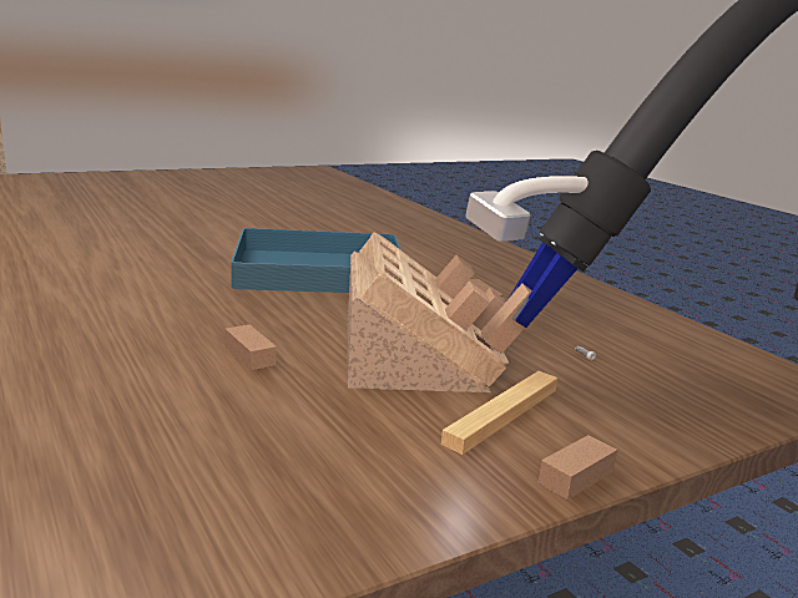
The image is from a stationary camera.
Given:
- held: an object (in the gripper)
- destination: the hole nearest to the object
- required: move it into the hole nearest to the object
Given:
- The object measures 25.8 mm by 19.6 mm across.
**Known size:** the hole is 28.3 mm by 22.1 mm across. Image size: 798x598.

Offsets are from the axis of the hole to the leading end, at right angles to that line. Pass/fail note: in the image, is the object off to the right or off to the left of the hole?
Off to the right
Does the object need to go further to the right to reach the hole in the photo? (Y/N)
N
